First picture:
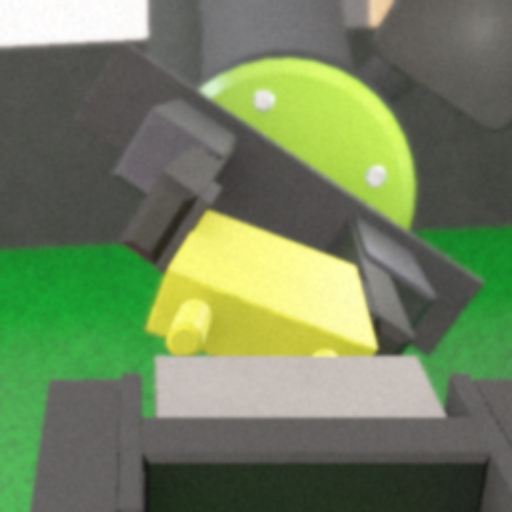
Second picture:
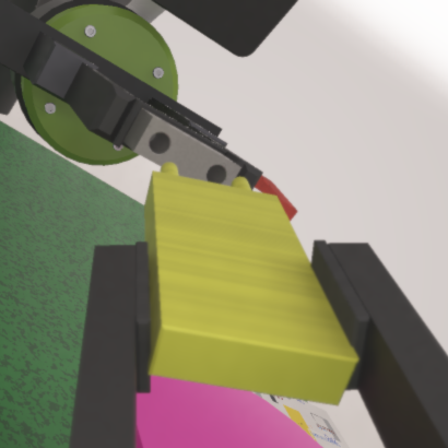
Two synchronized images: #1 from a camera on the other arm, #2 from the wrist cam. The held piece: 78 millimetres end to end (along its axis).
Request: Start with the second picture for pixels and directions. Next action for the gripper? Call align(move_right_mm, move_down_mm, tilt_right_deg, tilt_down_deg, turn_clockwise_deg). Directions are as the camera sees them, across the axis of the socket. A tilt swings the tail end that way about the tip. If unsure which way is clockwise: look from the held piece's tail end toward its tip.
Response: align(-1.1, -2.0, 12, -5, 19)
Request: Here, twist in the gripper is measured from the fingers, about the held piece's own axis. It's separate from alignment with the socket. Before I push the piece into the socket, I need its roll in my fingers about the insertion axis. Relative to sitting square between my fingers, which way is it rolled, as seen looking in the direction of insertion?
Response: Clockwise
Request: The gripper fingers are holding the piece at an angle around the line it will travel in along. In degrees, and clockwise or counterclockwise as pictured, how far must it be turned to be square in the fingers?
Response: 13 degrees, counterclockwise
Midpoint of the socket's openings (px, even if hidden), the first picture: [283, 398]
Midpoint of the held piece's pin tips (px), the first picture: [255, 369]
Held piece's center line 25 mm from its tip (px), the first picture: [262, 323]
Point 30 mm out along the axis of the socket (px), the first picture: [258, 295]
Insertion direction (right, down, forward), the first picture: [0.00, 0.49, -0.87]
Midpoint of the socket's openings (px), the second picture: [188, 159]
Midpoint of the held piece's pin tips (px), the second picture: [204, 176]
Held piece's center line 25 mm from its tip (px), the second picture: [214, 217]
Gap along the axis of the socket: 10 mm
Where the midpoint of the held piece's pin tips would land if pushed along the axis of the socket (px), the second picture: [192, 167]
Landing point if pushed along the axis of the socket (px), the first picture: [263, 408]
